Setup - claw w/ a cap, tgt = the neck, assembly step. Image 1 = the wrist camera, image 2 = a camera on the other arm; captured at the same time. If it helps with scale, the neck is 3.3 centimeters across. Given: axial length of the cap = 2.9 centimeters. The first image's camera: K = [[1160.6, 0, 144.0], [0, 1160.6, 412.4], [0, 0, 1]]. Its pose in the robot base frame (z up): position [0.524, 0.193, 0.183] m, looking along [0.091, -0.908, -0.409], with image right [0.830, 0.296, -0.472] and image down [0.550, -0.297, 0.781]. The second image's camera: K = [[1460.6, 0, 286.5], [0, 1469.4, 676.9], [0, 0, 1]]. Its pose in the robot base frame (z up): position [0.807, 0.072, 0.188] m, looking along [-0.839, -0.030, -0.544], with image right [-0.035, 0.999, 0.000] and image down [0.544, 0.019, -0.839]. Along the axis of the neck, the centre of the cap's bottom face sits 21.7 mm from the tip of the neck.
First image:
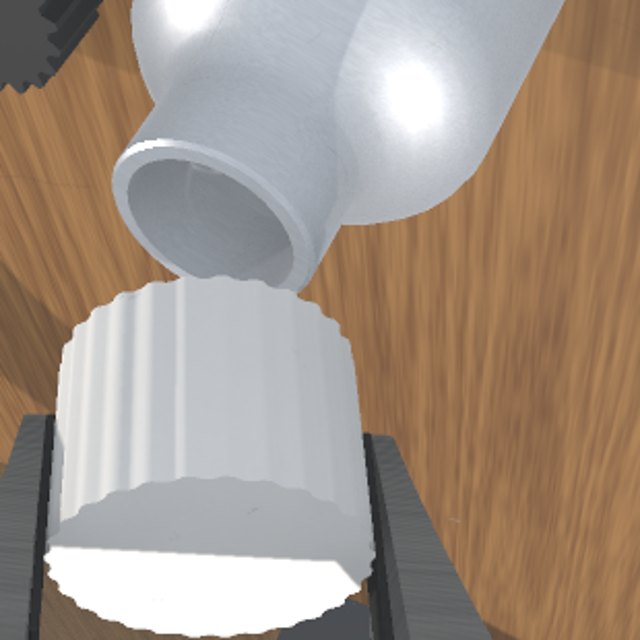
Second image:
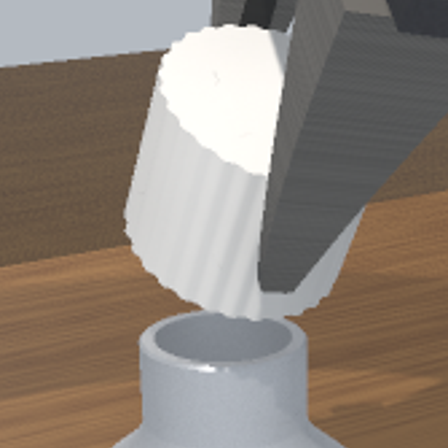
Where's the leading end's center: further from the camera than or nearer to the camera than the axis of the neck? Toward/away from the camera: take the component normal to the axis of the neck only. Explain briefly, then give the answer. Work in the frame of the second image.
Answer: The second image: leading end at [232, 240], neck at [223, 336]
The first image: leading end at [206, 375], neck at [208, 229]
Let g be the gap along the axis, d the offset away from the second image's camera, and s the offset to the right in the second image
s ≈ 2.2 mm
In the second image it looks 16.9 mm out along the axis: 0.94 g + 0.34 d = 16.9
In the first image it looks 10.3 mm across the axis (right is positive): -1.0 d - 0.02 s = 10.3
Solving: g = 21.7 mm, d = -10.3 mm
Answer: Nearer
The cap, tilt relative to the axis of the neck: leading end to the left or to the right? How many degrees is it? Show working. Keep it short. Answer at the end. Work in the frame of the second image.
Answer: Leading end at [232, 240]
20 mm back along its center line: [262, 149]
If it were straight, that would be at [230, 124]
The difference has a component of 30.5 px to the right
At about 5.82 px/mm, that's 30.5 / 5.82 = 5.2 mm
Its back end leans asin(5.2 / 20) = 15° that way, so its leading end points to the left
Answer: 15 degrees left
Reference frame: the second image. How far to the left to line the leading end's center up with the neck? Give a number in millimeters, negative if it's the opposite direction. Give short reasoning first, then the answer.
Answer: Leading end at [232, 240], neck at [223, 336]
Gap along the axis ≈ 21.7 mm
Pushed straight on, it lands at [235, 355]
Its miss has a component of 11.5 px to the right
Scale that way ≈ 5.21 px/mm
Offset = 11.5 / 5.21 = 2.2 mm
Answer: +2.2
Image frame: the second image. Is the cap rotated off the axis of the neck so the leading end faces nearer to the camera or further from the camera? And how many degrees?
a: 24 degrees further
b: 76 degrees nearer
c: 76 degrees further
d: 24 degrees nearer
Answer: a
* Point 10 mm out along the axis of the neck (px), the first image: [177, 279]
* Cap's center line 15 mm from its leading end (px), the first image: [207, 467]
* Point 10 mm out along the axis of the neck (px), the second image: [222, 285]
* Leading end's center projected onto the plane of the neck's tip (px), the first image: [273, 259]
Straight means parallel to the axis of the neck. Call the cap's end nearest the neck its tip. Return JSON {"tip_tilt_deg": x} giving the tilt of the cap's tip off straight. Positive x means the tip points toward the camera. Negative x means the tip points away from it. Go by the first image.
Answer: {"tip_tilt_deg": -16}
